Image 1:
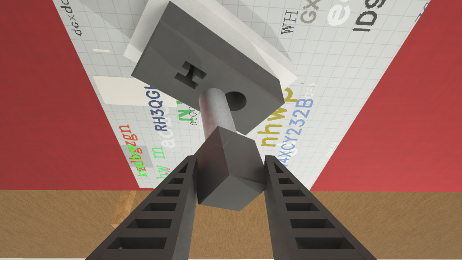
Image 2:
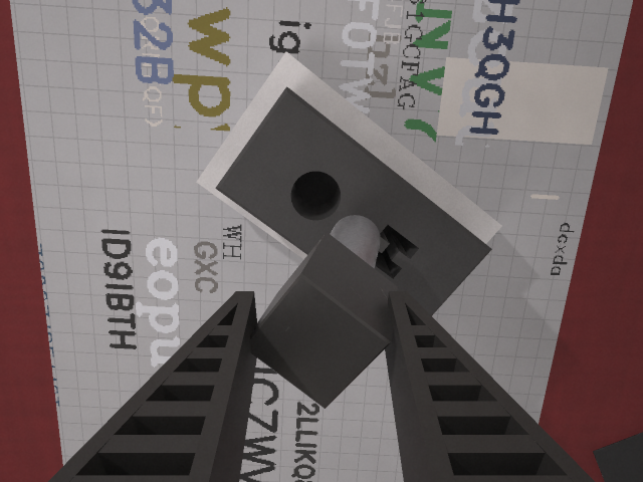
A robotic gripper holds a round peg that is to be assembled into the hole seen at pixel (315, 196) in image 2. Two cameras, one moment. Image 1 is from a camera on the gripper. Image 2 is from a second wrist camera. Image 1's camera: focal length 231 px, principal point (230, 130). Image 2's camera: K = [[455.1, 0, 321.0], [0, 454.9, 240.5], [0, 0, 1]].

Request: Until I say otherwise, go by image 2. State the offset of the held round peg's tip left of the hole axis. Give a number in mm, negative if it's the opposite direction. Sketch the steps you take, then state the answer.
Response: Tip at (356, 237), hole at (315, 196)
Gap along the axis ≈ 10.9 mm
Pushed straight in, it lands at (354, 229)
Its miss has a component of 38.6 px right
Scale that way ≈ 2.74 px/mm
Offset = 38.6 / 2.74 = 14.1 mm
=> -14.1

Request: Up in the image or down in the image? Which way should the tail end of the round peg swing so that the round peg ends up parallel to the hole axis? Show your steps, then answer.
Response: Tip at (356, 237)
50 mm back along its center line: (330, 301)
If it were straight, that would be at (371, 292)
The difference has a component of 11.1 px down in the image
At about 3.83 px/mm, that's 11.1 / 3.83 = 2.9 mm
Its tail end leans asin(2.9 / 50) = 3° that way, so its tip points up in the image
=> Up

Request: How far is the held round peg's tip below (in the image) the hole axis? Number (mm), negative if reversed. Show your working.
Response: Tip at (356, 237), hole at (315, 196)
Gap along the axis ≈ 10.9 mm
Pushed straight in, it lands at (354, 229)
Its miss has a component of 33.1 px down in the image
Scale that way ≈ 2.68 px/mm
Offset = 33.1 / 2.68 = 12.4 mm
=> +12.4

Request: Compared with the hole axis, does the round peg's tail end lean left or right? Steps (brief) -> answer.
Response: Tip at (356, 237)
50 mm back along its center line: (330, 301)
If it were straight, that would be at (371, 292)
The difference has a component of 40.7 px left
At about 4.13 px/mm, that's 40.7 / 4.13 = 9.9 mm
Its tail end leans asin(9.9 / 50) = 11° that way, so its tip points right
=> Left
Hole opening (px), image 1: (233, 101)
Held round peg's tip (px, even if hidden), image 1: (211, 97)
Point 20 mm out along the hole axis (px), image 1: (234, 121)
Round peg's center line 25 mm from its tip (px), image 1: (218, 123)
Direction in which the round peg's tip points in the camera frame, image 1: [-0.20, -0.68, 0.71]
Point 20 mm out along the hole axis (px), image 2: (315, 207)
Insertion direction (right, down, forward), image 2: [0.00, -0.27, 0.96]
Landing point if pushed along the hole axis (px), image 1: (212, 87)
